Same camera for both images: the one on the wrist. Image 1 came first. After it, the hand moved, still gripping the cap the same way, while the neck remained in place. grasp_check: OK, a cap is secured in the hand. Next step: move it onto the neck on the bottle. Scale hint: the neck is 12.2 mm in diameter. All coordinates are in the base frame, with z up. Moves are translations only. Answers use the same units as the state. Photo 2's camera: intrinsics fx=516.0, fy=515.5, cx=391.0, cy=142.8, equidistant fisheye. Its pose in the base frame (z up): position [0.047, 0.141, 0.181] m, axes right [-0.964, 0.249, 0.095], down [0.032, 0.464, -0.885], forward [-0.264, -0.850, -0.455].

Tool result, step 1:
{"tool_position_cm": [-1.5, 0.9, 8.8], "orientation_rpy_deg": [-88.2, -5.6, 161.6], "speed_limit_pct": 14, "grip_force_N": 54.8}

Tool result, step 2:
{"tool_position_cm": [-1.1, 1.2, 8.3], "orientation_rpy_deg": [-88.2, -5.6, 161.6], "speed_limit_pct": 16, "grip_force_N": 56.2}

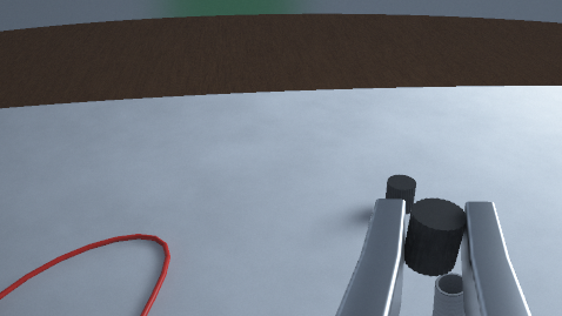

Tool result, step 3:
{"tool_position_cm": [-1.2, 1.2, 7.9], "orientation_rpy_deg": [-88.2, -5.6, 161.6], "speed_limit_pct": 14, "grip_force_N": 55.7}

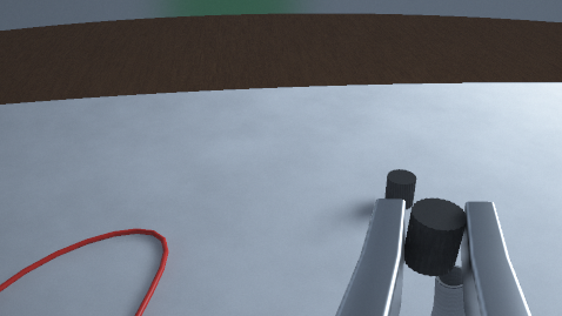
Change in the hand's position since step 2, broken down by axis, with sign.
[-0.1, 0.0, -0.4]
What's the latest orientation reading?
[-88.2, -5.6, 161.6]
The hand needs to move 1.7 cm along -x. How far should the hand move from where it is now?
[-1.7, 0.0, 0.0]
